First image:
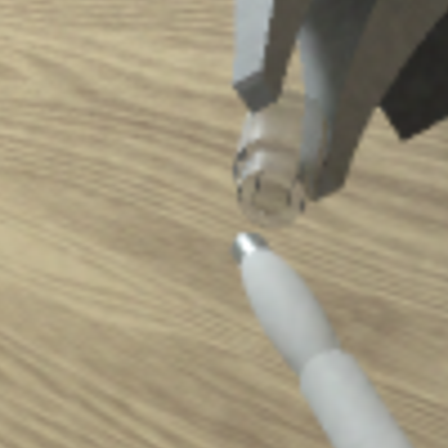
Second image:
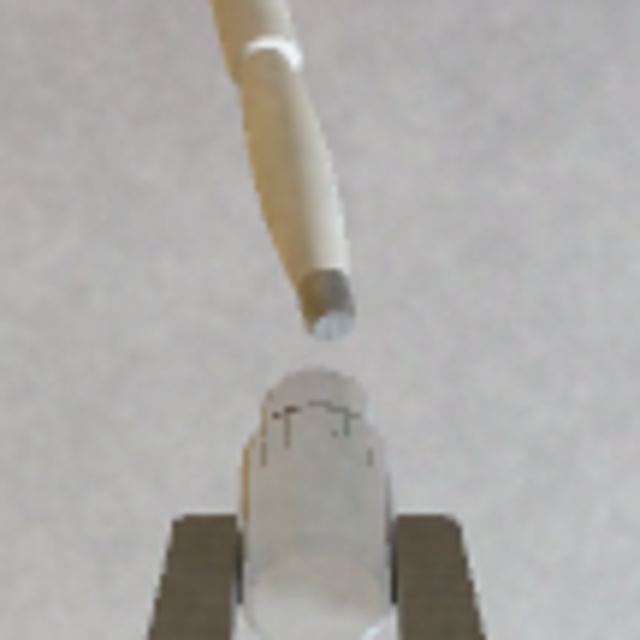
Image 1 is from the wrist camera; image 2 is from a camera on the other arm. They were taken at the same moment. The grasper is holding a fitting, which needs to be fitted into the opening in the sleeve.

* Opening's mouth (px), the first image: (271, 199)
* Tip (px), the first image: (247, 246)
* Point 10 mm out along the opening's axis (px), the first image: (263, 234)
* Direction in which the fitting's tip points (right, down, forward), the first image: [-0.37, -0.55, 0.75]
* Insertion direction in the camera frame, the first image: [0.04, -0.59, 0.81]
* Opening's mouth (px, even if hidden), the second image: (316, 413)
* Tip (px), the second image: (332, 327)
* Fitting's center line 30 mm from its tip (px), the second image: (268, 81)
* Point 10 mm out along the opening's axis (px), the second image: (317, 345)
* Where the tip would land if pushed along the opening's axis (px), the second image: (333, 423)
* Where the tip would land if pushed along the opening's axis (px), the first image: (259, 194)
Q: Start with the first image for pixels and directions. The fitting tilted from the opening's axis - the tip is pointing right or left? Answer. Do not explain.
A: Left
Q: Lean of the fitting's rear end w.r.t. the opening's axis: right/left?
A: Right
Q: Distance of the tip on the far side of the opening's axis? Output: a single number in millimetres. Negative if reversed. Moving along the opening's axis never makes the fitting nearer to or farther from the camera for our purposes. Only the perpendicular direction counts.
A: 0
